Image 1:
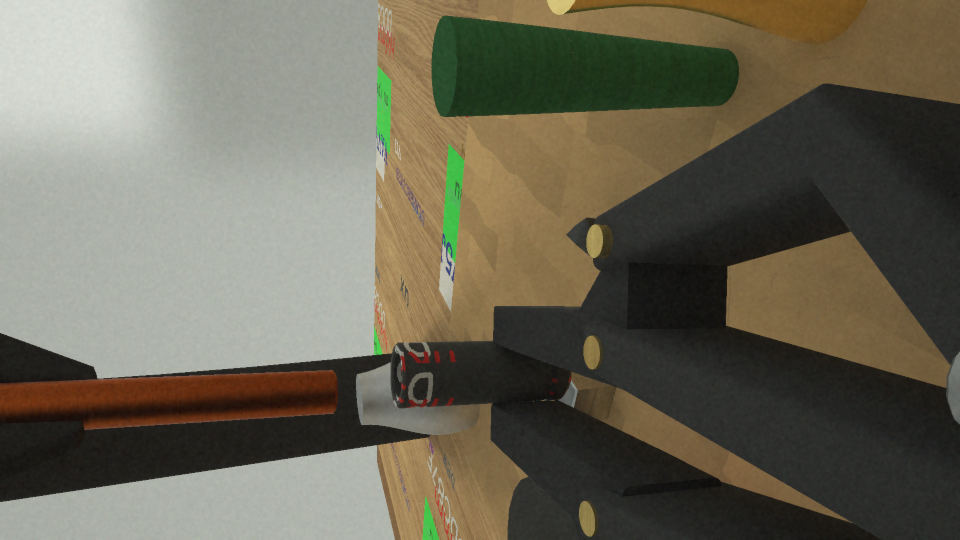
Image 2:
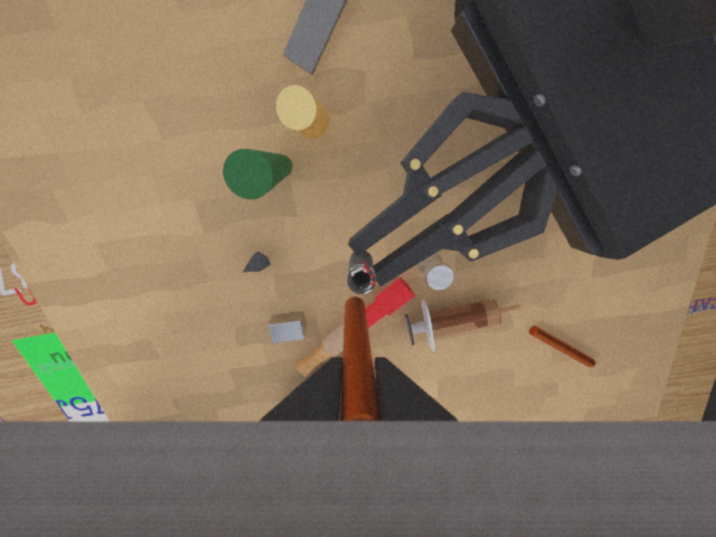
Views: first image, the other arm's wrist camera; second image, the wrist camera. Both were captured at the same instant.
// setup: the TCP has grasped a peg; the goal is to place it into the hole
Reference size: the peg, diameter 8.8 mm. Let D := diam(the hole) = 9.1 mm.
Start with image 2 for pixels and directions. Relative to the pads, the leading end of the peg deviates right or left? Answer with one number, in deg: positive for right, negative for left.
-2

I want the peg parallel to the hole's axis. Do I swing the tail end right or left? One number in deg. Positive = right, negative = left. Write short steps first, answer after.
Leading end at (354, 305)
50 mm back along its center line: (358, 375)
If it were straight, that would be at (352, 379)
The difference has a component of 5.5 px right
At about 3.66 px/mm, that's 5.5 / 3.66 = 1.5 mm
Its tail end leans asin(1.5 / 50) = 2° that way, so its leading end points left
Answer: -2

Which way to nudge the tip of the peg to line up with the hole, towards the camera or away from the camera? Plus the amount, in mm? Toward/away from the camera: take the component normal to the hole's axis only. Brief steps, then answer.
Image 2: leading end at (354, 305), hole at (361, 281)
Image 1: leading end at (334, 391), hole at (396, 375)
Let g be the gap along the axis, d the offset away from image 2's camera, and s the offset to the right in image 2
s ≈ -2.9 mm
In image 2 it looks 10.5 mm out along the axis: 0.32 g + 0.95 d + 0.03 s = 10.5
In image 1 it looks 12.7 mm out along the axis: 0.98 g + 0.15 d - 0.14 s = 12.7
Solving: g = 11.4 mm, d = 7.3 mm
Answer: 7.3 mm towards

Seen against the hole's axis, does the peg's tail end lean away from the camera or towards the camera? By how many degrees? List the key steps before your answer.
Leading end at (354, 305)
50 mm back along its center line: (358, 375)
If it were straight, that would be at (352, 379)
The difference has a component of 3.6 px towards the camera
At about 3.12 px/mm, that's 3.6 / 3.12 = 1.2 mm
Its tail end leans asin(1.2 / 50) = 1° that way, so its leading end points away from the camera
Answer: 1° towards

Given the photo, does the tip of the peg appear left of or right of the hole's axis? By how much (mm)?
2.9 mm left

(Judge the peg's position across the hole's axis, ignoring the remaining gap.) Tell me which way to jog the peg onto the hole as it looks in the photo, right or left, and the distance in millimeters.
Right, 2.9 millimeters
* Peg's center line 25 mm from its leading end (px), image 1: (202, 398)
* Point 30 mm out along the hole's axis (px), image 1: (237, 381)
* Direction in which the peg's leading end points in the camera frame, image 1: [0.93, 0.02, 0.37]
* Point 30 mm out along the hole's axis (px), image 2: (362, 307)
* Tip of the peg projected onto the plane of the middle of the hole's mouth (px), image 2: (355, 296)
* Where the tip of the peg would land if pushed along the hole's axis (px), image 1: (389, 389)
